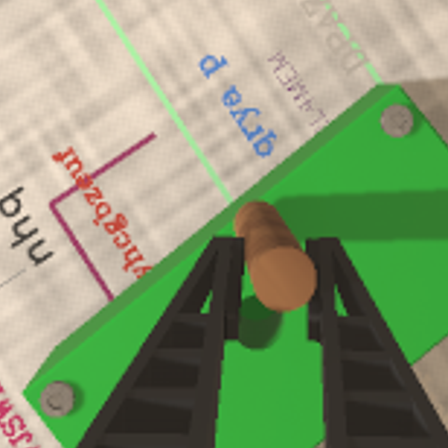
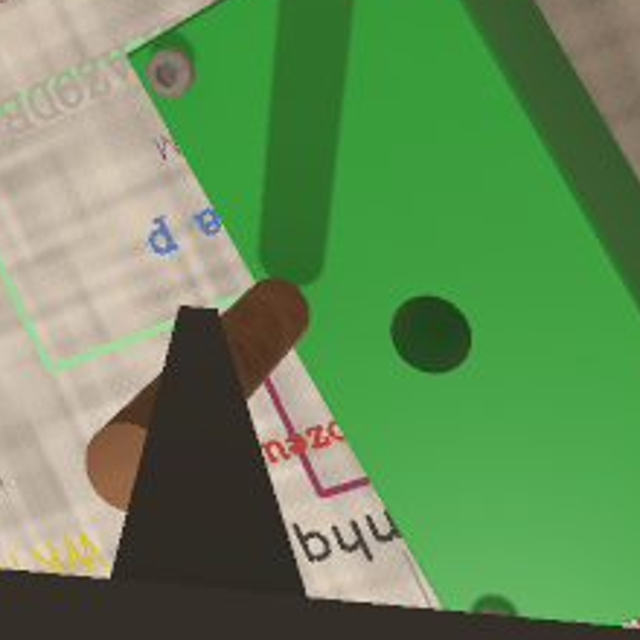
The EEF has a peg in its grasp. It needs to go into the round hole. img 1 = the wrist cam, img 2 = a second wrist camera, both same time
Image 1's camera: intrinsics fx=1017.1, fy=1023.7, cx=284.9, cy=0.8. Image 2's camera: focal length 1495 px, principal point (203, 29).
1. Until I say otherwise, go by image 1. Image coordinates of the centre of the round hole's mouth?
(257, 322)

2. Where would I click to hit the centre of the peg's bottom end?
(257, 224)

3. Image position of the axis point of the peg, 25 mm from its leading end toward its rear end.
(268, 245)

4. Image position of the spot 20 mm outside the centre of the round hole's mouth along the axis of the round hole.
(258, 347)

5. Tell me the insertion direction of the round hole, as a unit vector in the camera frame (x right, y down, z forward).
[-0.04, 0.08, 1.00]

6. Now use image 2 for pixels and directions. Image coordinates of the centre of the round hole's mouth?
(430, 334)

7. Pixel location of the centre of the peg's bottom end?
(276, 311)

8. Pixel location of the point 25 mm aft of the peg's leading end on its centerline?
(218, 372)

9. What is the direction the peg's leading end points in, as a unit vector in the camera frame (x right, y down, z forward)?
[0.33, -0.12, 0.94]

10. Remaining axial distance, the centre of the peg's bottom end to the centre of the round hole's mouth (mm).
5.0 mm

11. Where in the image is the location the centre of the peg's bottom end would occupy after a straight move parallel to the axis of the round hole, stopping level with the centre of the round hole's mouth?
(287, 299)

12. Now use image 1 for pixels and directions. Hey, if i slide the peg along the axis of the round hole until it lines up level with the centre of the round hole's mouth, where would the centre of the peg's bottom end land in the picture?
(257, 221)

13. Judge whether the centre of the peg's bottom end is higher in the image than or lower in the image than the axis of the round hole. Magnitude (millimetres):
20.7 mm higher

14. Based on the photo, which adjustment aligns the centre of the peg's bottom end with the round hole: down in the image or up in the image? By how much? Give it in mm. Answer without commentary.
20.7 mm down

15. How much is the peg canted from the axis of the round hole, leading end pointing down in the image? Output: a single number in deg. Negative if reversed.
-1

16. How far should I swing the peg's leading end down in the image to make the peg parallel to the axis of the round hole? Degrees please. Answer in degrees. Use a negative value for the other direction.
1

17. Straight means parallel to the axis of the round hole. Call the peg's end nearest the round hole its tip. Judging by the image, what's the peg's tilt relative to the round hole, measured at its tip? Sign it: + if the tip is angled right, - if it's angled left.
-4°

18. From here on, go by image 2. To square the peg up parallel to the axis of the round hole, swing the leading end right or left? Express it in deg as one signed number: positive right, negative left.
1
